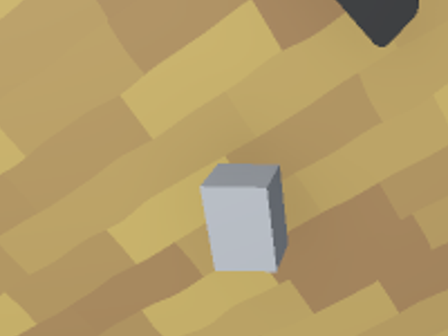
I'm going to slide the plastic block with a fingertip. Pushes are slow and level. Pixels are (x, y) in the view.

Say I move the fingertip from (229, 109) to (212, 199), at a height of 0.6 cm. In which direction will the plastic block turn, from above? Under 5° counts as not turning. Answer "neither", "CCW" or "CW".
CCW
